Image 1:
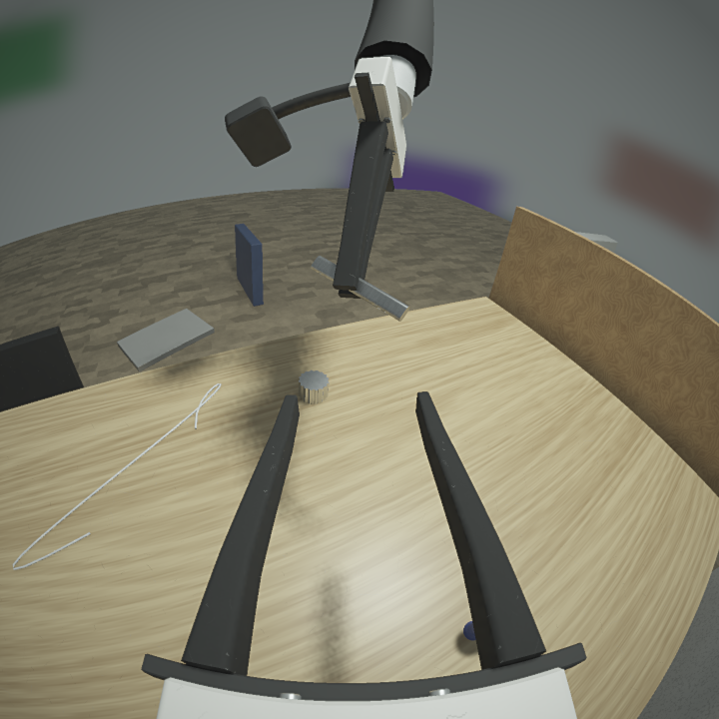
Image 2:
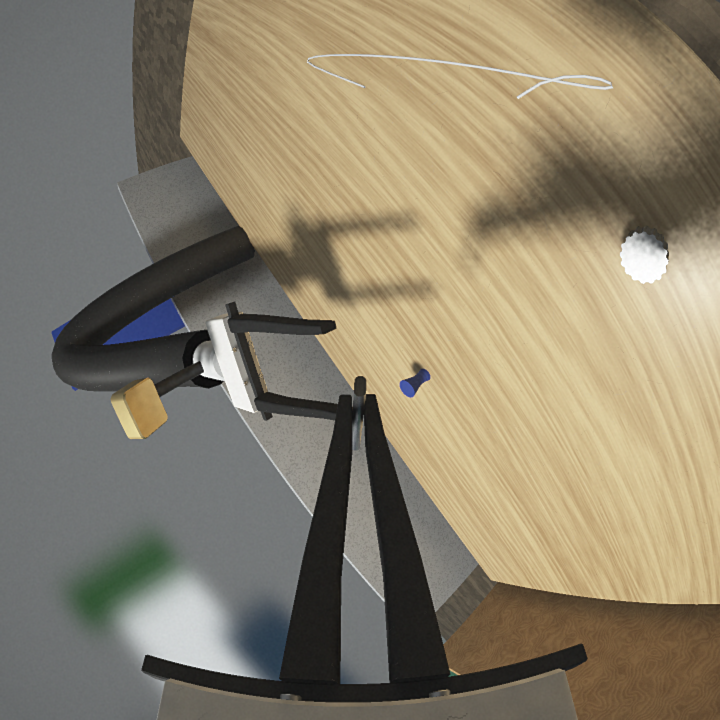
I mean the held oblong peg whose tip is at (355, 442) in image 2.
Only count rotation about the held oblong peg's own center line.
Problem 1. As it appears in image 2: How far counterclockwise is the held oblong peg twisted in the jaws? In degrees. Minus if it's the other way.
-4
